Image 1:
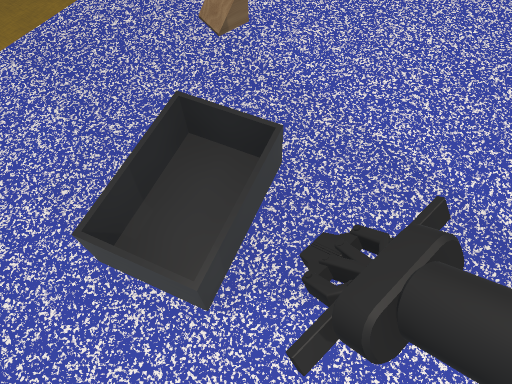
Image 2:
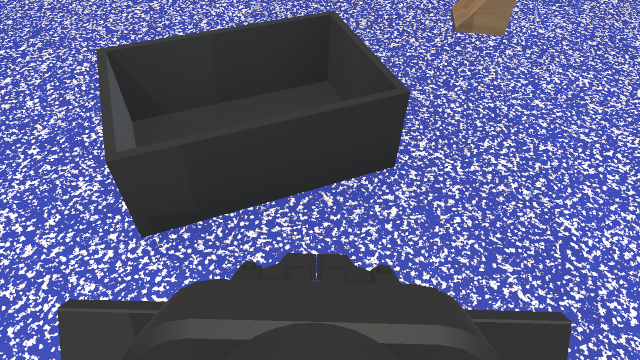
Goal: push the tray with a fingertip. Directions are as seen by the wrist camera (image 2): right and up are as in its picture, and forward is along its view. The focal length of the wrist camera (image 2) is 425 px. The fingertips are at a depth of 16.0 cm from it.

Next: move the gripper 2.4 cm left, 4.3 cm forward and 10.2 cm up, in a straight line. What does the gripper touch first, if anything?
The tray
